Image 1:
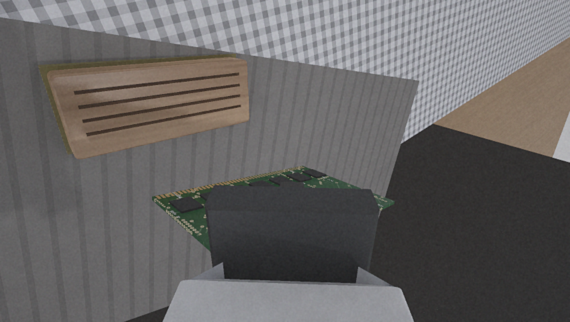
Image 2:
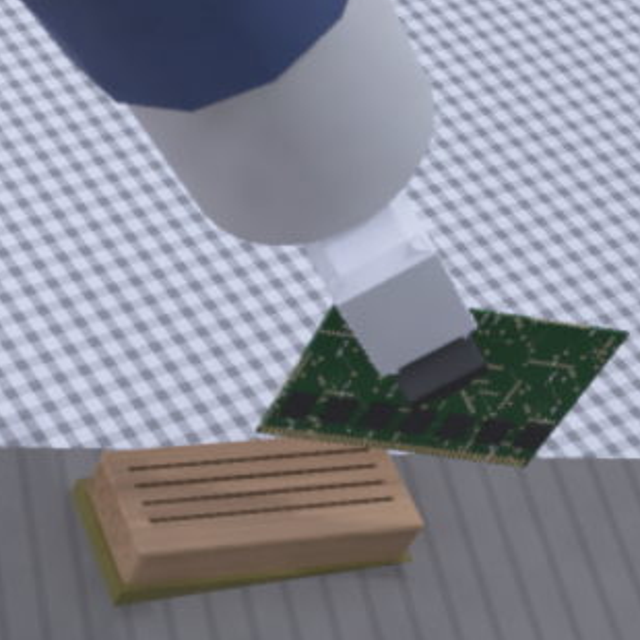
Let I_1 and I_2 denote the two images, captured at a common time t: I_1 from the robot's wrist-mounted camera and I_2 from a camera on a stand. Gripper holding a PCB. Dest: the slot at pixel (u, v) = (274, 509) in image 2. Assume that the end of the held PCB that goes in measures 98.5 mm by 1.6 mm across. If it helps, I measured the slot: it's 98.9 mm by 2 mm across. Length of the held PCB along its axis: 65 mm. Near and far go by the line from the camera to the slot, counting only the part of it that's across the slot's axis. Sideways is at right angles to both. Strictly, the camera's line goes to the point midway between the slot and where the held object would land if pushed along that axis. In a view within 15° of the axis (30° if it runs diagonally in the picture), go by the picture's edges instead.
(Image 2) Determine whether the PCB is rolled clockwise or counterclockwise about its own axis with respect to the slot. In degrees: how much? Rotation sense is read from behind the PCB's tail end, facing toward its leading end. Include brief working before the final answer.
Across its leading end, its midline runs from [262, 432] to [517, 465]
Matched to the slot, that would run from [270, 452] to [507, 446]
So it's rolled about 10° clockwise
=> Clockwise, 10 degrees

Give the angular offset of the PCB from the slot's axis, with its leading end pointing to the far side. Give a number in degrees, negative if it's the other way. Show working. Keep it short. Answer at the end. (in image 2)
Leading end at [392, 449]
50 mm back along its center line: [464, 345]
If it were straight, that would be at [456, 350]
The difference has a component of 9.3 px to the far side
At about 2.1 px/mm, that's 9.3 / 2.1 = 4.4 mm
Its tail end leans asin(4.4 / 50) = 5° that way, so its leading end points to the near side
=> -5

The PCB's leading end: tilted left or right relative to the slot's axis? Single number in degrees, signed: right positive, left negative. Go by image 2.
-1

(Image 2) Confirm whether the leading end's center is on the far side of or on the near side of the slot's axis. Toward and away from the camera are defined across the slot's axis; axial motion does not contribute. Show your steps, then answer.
Image 2: leading end at [392, 449], slot at [274, 509]
Image 1: leading end at [242, 179], slot at [175, 118]
Let g be the gap along the axis, d the offset away from image 2's camera, and s the offset to the right in image 2
s ≈ 22.6 mm
In image 2 it looks 36.8 mm out along the axis: 0.68 g + 0.73 d - 0.02 s = 36.8
In image 1 it looks 9.0 mm across the axis (down is positive): -1.0 d + 0.08 s = 9.0
Solving: g = 62.5 mm, d = -7.2 mm
=> Near side

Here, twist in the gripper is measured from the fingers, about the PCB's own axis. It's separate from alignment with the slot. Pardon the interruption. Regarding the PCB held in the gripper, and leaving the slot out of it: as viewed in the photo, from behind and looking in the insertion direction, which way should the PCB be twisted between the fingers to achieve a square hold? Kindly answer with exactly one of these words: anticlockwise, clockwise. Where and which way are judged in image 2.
anticlockwise
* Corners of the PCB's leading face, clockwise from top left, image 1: [157, 195], [299, 166], [299, 168], [157, 198]
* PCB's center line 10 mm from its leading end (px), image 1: [254, 185]
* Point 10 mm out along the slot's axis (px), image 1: [181, 121]
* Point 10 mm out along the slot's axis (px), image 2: [284, 493]
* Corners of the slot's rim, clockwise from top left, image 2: [154, 518], [387, 496], [390, 501], [155, 522]
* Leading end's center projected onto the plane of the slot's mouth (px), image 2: [322, 556]
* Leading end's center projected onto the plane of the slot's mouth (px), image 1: [194, 145]
